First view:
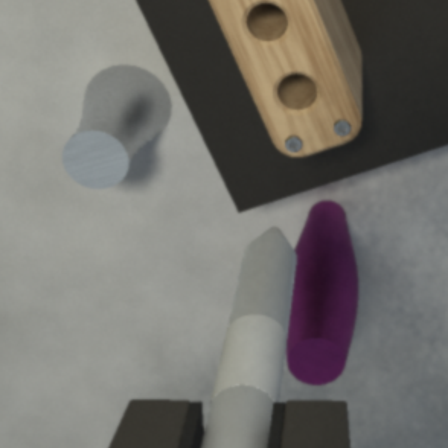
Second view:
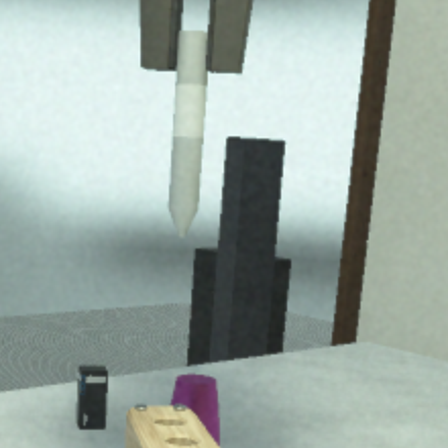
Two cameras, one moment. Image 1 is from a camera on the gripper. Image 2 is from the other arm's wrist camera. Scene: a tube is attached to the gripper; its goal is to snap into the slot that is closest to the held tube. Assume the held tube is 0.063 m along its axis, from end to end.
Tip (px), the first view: (274,231)
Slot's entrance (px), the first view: (296,93)
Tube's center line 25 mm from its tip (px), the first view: (260,314)
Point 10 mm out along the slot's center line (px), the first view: (294,110)
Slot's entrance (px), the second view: (169,420)
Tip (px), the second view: (181,236)
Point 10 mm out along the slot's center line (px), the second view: (171,392)
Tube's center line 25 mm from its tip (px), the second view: (186,157)
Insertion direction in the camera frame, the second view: [-0.05, 0.97, 0.25]
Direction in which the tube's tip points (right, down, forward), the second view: [-0.05, 0.97, 0.25]
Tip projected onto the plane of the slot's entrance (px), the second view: (169,419)
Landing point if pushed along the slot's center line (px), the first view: (297,97)

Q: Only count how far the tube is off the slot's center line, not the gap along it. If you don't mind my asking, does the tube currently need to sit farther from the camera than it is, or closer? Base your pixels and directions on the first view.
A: closer

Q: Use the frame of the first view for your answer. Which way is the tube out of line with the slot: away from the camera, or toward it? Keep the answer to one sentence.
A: It is out of line away from the camera.
